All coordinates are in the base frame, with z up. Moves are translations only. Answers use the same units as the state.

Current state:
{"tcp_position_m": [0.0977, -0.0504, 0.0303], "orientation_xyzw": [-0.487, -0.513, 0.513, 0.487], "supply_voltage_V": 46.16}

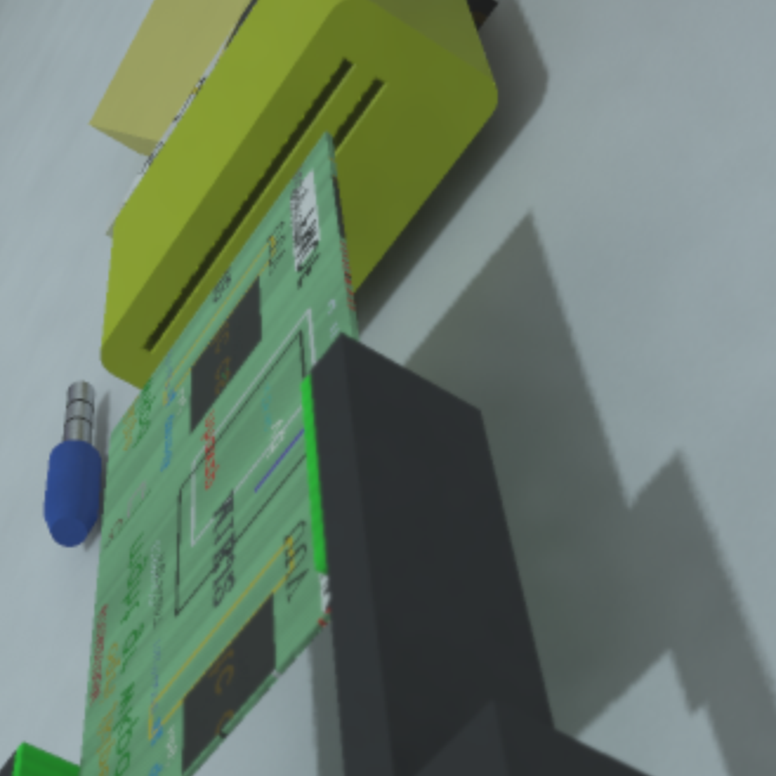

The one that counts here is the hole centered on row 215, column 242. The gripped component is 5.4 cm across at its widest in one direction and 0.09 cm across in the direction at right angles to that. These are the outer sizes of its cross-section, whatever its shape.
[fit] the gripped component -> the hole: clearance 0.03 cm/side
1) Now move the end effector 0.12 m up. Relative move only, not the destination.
[0.0000, 0.0000, 0.1200]
